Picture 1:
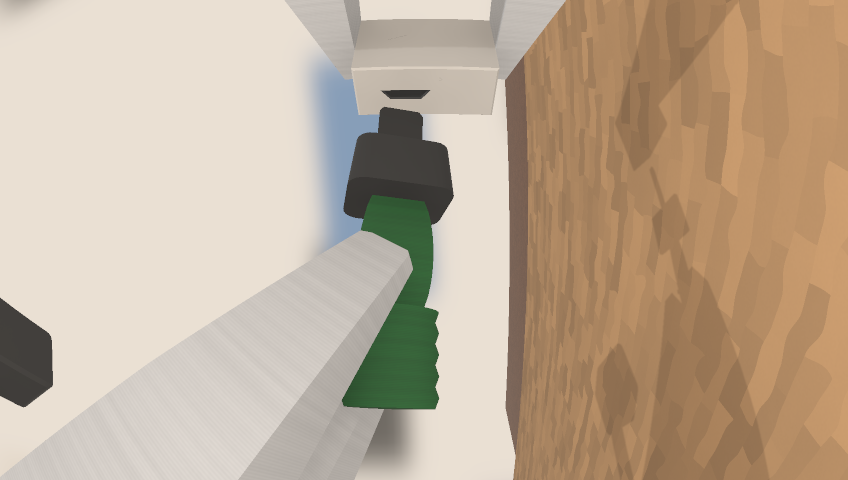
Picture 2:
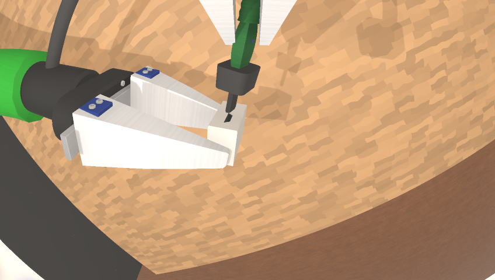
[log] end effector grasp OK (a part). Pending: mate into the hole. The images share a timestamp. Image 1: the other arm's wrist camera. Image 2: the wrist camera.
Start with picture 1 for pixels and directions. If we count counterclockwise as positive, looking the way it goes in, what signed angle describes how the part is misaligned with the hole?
-15°
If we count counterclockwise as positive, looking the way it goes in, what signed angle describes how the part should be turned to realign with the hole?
15°
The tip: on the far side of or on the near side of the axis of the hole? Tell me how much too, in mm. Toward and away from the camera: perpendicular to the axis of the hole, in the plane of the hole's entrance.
Far side, 1 mm
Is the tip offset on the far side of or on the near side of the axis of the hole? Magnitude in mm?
Far side, 1 mm
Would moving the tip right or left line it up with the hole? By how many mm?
Right, 1 mm
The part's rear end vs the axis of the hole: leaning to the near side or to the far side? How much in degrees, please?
Far side, 4°
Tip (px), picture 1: (400, 111)
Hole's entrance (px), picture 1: (405, 94)
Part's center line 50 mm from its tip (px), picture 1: (393, 272)
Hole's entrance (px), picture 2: (228, 118)
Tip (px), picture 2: (230, 110)
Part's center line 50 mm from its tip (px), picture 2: (246, 36)
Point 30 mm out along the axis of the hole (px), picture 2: (233, 76)
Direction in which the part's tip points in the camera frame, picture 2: [-0.20, 0.80, 0.56]
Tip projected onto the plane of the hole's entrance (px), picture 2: (229, 119)
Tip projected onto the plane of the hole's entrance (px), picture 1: (401, 97)
